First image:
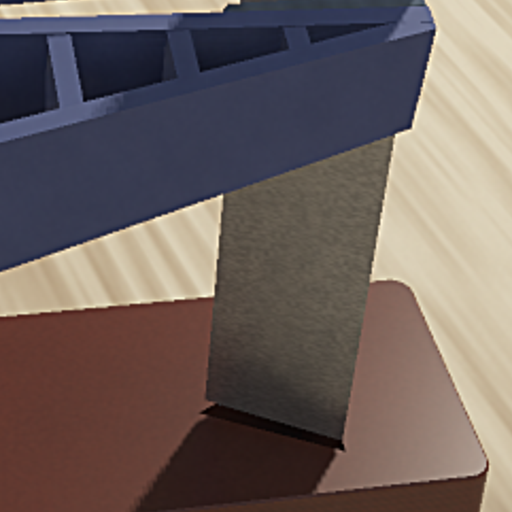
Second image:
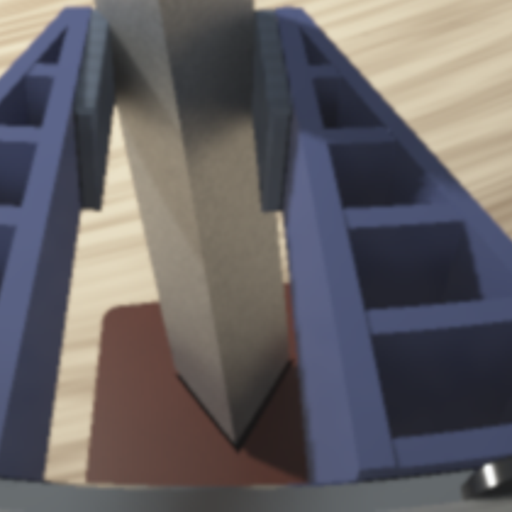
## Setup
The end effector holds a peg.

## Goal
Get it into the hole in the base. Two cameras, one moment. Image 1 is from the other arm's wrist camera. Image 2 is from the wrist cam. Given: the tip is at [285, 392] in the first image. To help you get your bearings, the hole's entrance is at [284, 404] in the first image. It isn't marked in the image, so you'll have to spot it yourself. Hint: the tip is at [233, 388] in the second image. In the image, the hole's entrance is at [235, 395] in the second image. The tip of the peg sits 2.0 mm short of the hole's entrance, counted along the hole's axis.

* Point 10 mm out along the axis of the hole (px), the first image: [290, 345]
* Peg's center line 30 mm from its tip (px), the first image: [309, 213]
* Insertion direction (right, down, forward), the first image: [-0.03, 0.75, 0.66]
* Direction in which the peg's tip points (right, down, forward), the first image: [-0.05, 0.71, 0.71]
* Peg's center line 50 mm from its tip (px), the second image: [194, 152]
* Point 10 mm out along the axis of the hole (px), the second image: [225, 360]
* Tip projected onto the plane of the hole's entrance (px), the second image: [235, 395]
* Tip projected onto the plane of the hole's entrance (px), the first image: [284, 403]
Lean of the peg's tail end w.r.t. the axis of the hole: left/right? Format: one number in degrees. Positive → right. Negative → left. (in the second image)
4.2
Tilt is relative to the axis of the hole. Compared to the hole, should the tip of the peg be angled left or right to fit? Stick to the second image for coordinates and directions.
Right.
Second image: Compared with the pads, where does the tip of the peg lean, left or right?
Right
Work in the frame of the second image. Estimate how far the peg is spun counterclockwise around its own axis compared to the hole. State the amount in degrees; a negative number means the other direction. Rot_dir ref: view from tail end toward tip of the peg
0.0
